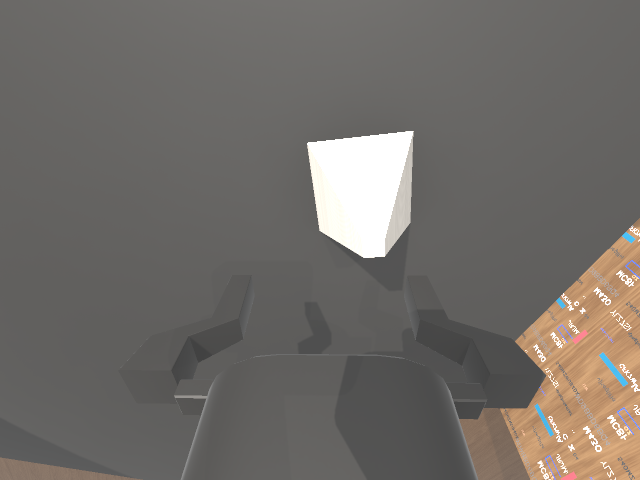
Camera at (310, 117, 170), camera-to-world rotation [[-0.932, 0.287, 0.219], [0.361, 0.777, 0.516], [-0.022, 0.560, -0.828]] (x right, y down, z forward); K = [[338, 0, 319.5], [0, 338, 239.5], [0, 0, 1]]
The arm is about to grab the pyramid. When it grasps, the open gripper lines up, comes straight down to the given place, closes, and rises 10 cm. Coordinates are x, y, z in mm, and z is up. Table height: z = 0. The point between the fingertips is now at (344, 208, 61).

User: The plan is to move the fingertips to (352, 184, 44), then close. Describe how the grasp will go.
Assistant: A finger hits the pyramid on the way in.

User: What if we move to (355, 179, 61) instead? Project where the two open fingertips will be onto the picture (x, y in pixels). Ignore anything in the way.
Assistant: (194, 239) and (360, 239)

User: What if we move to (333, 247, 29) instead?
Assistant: (312, 291) and (429, 291)
